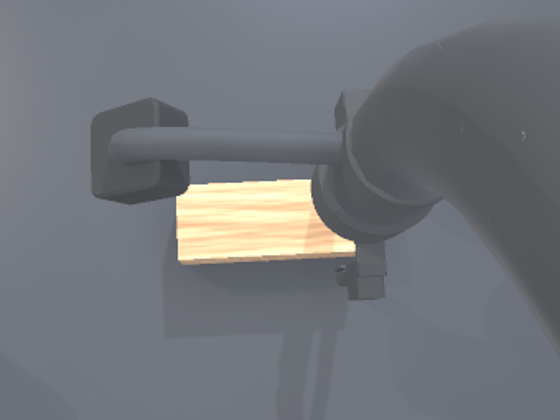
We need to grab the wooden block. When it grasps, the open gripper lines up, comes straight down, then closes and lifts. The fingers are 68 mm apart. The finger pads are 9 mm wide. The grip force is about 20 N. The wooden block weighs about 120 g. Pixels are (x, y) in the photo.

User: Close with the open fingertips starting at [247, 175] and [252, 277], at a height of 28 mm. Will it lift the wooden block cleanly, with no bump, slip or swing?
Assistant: Yes
